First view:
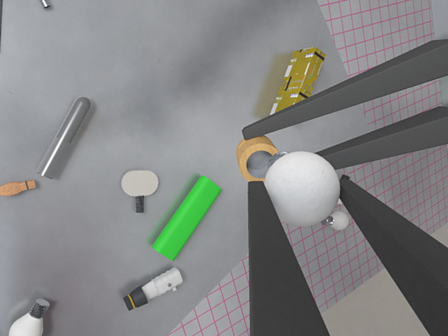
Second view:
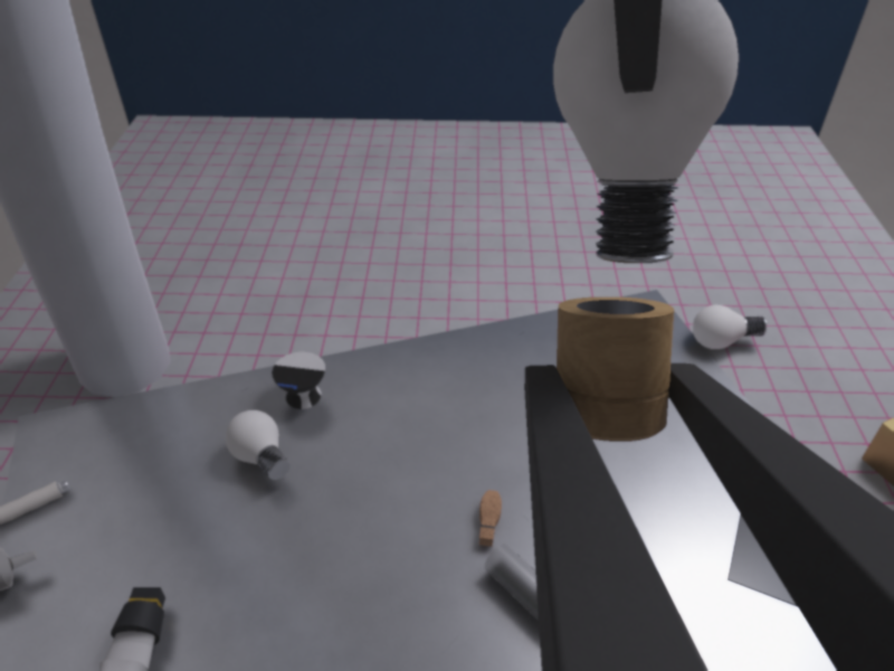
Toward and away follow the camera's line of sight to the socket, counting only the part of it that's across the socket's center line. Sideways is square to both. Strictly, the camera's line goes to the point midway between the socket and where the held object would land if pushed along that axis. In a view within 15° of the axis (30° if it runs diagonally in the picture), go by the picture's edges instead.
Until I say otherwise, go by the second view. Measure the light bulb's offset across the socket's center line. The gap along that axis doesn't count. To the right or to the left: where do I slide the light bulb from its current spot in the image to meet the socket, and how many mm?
To the left, 2.9 mm
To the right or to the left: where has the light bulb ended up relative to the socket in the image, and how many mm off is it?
To the right, 2.9 mm
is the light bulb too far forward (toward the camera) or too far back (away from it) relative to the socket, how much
too far forward, 8.5 mm
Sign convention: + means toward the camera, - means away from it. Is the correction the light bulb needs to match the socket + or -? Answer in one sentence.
The correction is -.
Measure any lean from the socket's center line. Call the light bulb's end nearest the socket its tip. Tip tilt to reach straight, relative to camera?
3° toward the camera.
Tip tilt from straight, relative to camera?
3° away from the camera.
